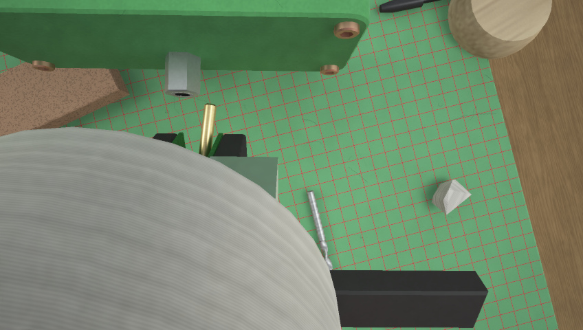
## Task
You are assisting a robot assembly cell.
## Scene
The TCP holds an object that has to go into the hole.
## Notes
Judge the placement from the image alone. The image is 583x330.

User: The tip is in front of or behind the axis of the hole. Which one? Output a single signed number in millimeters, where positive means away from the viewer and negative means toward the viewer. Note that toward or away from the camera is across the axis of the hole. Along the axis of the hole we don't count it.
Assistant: 4.7

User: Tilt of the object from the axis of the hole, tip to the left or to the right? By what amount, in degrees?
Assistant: Right, 6°

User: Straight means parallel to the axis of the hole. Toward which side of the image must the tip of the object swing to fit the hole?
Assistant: Left

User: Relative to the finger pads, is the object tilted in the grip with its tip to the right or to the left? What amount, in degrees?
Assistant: Right, 6°

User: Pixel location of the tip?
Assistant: (210, 104)

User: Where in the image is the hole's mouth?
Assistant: (182, 94)

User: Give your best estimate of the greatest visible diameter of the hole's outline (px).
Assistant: 16 px

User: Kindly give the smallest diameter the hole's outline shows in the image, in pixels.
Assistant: 3 px

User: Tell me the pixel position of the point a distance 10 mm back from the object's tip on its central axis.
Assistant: (207, 134)

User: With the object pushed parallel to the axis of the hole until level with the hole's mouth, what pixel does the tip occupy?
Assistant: (210, 99)

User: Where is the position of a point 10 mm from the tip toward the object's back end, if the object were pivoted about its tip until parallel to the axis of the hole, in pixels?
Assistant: (210, 134)
